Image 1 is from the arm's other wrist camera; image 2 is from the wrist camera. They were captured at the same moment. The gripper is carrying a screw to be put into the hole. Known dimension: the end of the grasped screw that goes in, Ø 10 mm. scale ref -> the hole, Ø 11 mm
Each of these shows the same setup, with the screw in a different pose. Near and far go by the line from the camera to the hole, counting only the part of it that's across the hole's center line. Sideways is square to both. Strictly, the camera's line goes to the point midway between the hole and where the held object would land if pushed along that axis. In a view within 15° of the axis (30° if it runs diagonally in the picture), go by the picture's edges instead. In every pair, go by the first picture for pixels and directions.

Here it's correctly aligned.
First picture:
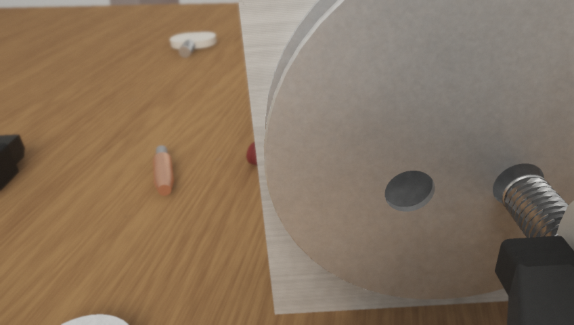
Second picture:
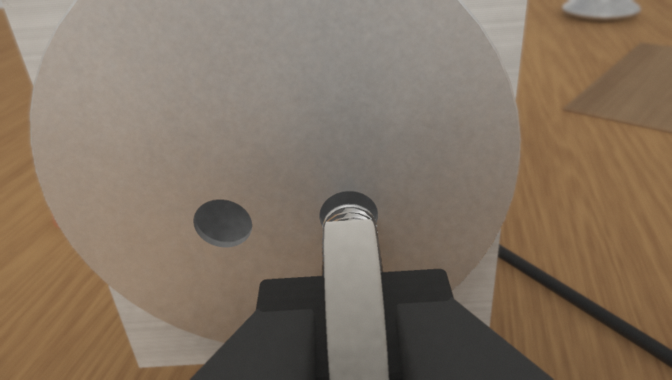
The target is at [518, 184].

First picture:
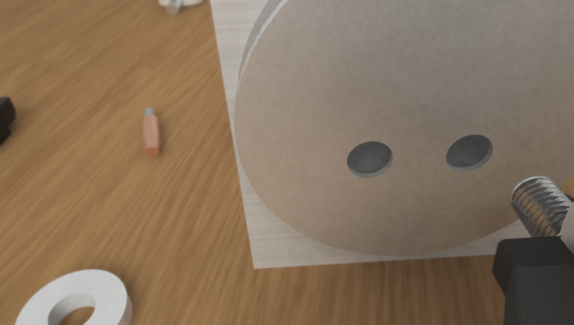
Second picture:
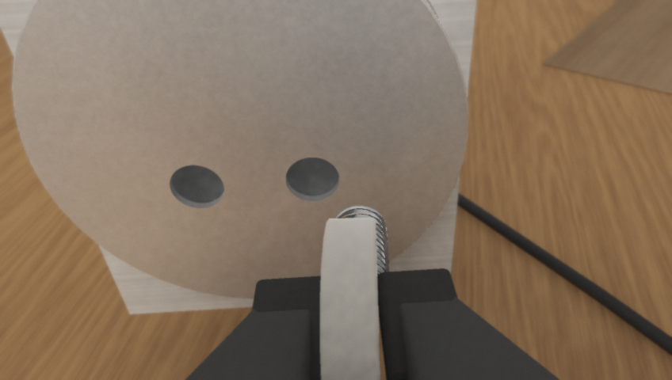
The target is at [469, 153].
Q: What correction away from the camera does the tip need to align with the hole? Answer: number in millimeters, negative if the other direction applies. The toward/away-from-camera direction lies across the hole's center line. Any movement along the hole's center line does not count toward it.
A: -5.5

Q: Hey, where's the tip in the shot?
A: [532, 194]

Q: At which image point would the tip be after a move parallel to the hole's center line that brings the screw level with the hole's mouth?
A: [505, 154]

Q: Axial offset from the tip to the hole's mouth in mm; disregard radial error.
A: 14.5 mm

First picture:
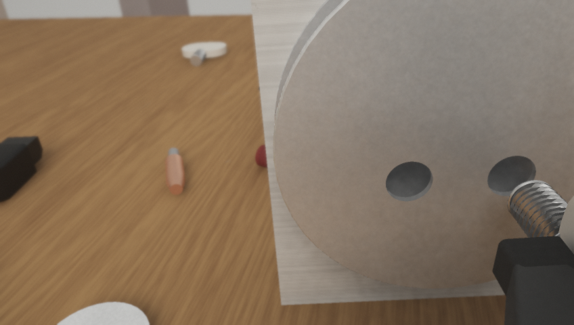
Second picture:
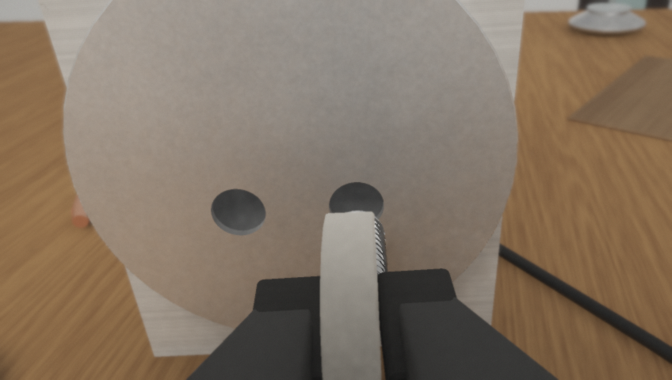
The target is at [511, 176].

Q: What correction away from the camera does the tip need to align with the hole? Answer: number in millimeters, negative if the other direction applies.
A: 0.1

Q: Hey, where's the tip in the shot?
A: [530, 199]

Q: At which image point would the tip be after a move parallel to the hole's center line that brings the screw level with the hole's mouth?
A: [511, 176]

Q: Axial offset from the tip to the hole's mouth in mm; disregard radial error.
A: 9.5 mm
